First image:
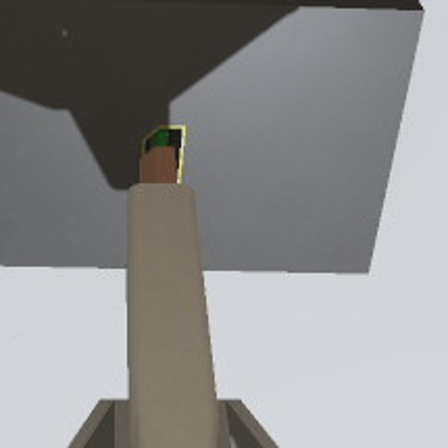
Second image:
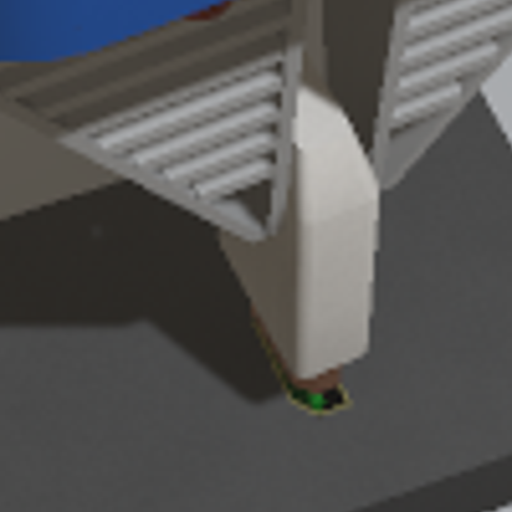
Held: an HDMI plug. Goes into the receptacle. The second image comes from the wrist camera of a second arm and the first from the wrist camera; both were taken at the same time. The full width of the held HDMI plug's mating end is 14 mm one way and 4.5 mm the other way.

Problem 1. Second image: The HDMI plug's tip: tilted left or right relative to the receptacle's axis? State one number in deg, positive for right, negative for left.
1
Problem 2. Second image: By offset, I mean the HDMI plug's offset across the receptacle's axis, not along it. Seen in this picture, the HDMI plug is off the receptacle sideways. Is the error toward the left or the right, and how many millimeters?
Toward the left, 1 mm
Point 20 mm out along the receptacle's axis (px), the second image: [304, 250]
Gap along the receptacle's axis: 3 mm
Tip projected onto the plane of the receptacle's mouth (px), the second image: [289, 356]
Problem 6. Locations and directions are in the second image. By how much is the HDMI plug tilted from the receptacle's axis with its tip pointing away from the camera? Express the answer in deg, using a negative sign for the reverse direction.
1
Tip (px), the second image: [290, 339]
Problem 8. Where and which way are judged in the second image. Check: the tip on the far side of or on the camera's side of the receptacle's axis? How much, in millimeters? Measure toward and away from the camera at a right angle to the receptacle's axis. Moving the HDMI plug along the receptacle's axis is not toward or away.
0 mm
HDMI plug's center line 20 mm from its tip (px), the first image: [163, 315]
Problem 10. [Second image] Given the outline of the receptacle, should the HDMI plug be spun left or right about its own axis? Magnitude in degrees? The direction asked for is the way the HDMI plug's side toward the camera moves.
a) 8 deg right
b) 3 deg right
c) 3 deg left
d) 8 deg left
c
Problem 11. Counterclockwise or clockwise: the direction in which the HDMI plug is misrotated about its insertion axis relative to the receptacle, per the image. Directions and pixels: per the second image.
counterclockwise
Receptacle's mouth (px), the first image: [160, 169]
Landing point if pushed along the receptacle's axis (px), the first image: [154, 168]
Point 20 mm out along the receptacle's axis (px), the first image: [172, 291]
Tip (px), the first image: [156, 186]
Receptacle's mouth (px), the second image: [297, 354]
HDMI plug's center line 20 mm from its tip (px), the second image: [293, 234]
